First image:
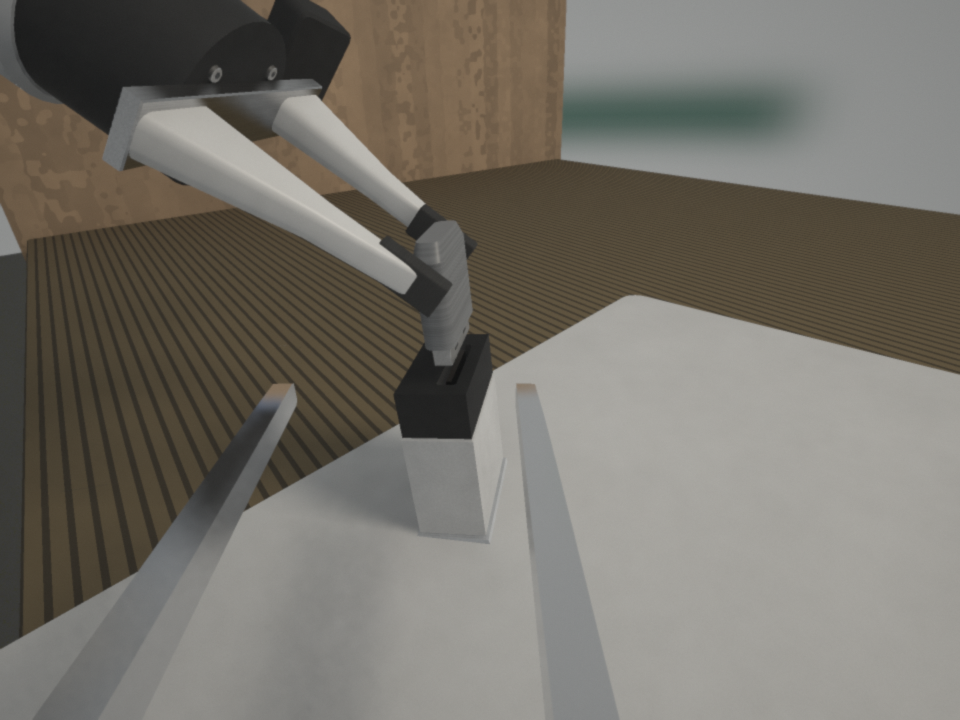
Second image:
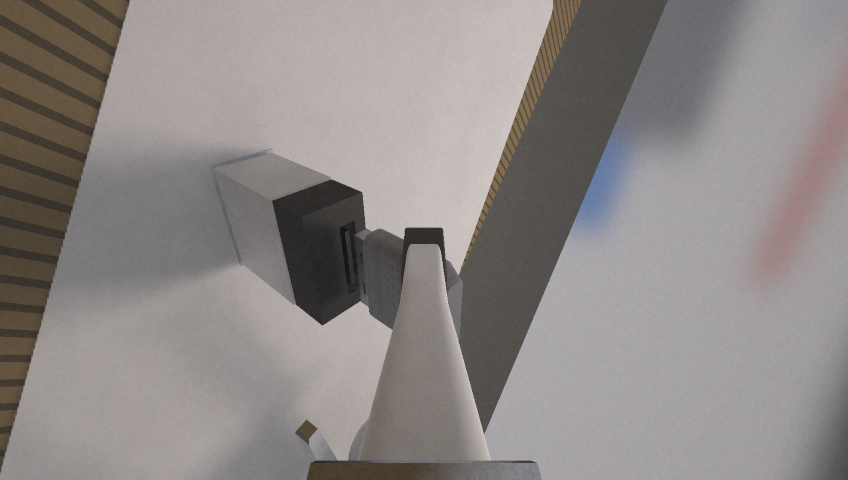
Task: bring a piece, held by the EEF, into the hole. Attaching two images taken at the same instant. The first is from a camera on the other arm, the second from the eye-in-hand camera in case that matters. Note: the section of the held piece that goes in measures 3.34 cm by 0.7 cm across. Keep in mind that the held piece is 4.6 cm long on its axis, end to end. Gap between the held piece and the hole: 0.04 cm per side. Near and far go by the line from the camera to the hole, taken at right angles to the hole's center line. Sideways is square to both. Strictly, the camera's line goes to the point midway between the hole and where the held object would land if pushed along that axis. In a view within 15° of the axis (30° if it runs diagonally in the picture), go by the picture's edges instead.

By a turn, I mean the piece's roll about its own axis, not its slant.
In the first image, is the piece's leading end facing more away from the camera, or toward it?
away
